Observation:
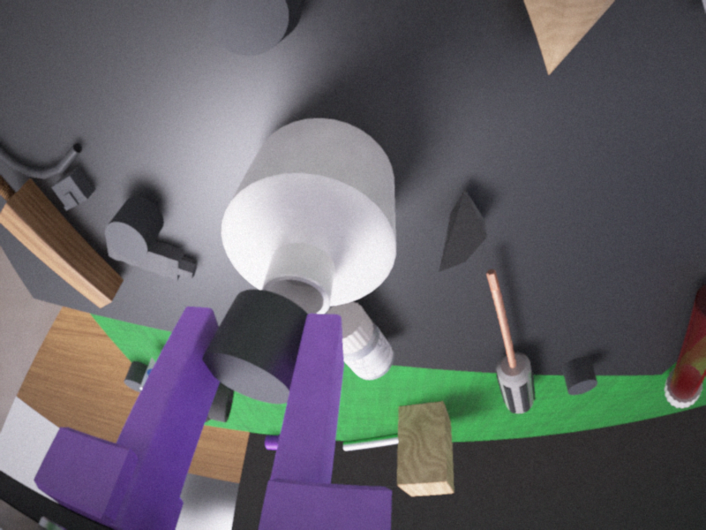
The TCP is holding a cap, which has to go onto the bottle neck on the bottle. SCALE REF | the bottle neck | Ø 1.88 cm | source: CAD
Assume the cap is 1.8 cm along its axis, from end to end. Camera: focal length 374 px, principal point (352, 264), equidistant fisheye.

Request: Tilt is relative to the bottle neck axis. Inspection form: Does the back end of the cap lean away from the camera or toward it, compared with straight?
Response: The back end leans 4° away from the camera.
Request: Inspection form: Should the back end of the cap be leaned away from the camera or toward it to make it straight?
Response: The back end should be leaned 4° toward the camera.
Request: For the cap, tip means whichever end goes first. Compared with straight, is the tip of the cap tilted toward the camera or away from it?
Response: The tip is tilted 4° toward the camera.
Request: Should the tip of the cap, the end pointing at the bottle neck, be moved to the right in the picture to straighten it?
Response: No
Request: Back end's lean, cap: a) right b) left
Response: b
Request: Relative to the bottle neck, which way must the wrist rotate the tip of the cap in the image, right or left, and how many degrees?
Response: Left, 10 degrees
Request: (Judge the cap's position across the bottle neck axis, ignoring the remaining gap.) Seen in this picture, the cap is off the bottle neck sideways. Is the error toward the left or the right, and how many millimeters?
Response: Toward the left, 4.0 mm
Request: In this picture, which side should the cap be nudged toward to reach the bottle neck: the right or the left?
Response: It should be nudged toward the right.
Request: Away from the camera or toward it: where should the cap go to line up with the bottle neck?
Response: Away from it
